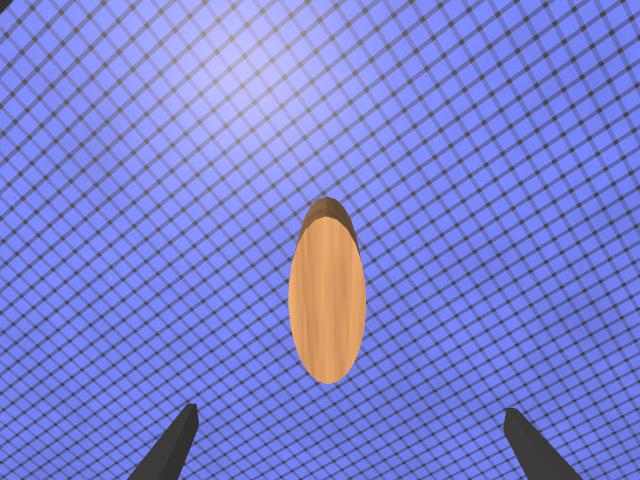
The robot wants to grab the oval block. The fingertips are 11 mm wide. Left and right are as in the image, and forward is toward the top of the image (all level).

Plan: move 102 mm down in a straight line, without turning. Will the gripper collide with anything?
Yes
